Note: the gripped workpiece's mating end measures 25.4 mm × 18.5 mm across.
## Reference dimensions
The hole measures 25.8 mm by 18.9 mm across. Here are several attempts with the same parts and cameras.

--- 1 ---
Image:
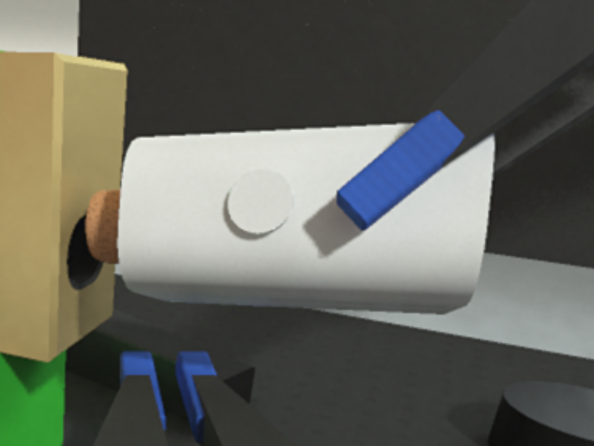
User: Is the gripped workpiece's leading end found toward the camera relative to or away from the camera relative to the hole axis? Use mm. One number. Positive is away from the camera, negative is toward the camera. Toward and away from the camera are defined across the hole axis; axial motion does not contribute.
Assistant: -1.7
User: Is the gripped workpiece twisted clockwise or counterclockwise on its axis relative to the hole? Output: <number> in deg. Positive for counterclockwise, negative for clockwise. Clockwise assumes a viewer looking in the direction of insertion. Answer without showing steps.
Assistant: -19
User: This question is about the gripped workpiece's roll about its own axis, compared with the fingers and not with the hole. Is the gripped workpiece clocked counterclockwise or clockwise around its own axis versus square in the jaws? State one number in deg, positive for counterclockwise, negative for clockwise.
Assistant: 0
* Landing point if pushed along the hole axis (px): (88, 226)
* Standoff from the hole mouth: 4.3 mm

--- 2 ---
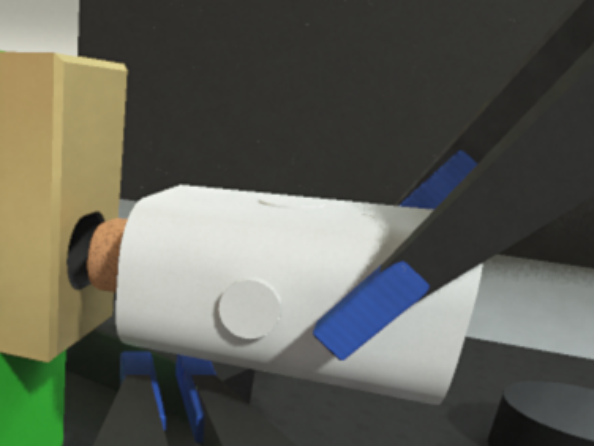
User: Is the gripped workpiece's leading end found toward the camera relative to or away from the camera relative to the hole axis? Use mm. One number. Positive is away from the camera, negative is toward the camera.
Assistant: 0.0
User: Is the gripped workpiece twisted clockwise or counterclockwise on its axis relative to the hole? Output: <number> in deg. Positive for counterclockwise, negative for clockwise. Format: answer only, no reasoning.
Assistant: 0
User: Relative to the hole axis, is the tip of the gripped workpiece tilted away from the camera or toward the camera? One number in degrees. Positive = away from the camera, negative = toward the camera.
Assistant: 0
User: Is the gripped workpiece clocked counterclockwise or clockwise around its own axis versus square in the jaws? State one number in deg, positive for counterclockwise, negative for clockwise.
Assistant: 0
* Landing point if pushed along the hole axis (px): (88, 250)
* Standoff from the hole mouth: 5.3 mm

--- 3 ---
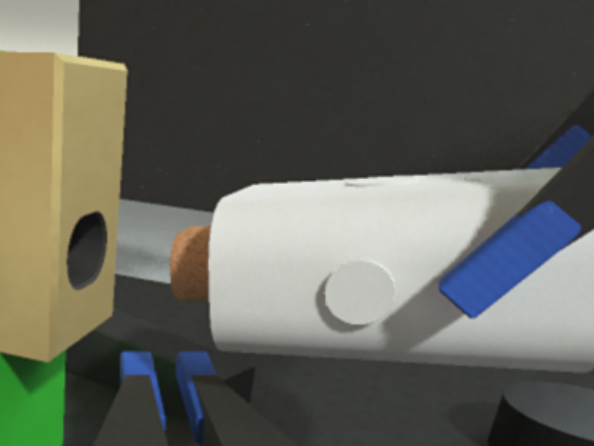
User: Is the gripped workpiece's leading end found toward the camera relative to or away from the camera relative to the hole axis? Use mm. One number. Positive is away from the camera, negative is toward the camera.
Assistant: 2.6
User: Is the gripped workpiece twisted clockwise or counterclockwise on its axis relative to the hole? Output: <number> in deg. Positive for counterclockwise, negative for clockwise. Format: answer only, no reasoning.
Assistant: 0
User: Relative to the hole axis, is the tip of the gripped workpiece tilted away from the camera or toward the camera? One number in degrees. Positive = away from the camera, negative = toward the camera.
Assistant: 4
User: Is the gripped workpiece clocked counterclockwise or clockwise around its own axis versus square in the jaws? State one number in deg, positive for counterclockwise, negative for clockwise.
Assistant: 4
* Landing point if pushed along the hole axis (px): (91, 249)
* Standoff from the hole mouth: 27.4 mm

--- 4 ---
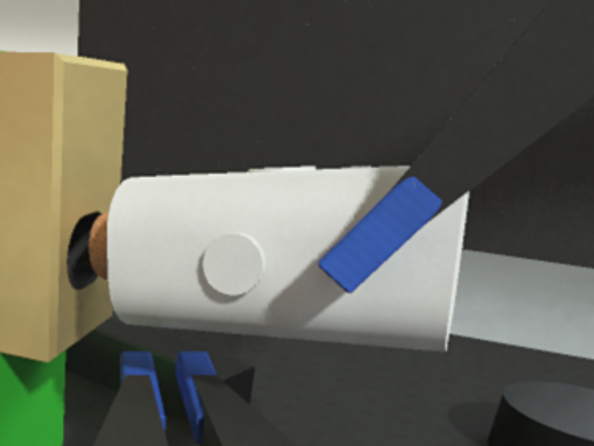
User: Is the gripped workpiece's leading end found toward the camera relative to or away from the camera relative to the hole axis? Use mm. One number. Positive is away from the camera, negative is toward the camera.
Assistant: 4.6
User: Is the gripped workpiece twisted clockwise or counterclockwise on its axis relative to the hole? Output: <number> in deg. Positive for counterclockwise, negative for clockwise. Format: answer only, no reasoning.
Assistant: -4
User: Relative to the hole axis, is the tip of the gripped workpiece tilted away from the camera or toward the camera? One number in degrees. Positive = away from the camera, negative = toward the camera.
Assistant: 8
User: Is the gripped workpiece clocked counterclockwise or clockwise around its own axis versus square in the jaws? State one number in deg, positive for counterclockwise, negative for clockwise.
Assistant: 3
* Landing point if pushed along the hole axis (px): (95, 243)
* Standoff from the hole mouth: 4.8 mm

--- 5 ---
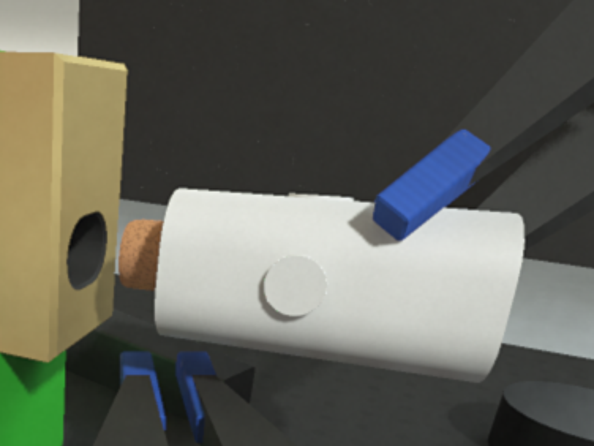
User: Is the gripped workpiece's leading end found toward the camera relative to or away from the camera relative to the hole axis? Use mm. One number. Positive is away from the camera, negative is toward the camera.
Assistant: 4.1
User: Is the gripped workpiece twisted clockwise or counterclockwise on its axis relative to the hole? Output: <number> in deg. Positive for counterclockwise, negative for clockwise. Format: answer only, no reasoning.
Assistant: -7
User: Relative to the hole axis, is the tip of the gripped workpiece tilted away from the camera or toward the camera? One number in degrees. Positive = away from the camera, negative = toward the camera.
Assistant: -3
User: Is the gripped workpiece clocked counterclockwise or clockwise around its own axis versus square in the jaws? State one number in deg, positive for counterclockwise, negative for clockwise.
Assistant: 31
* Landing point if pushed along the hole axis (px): (94, 247)
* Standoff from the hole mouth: 11.7 mm
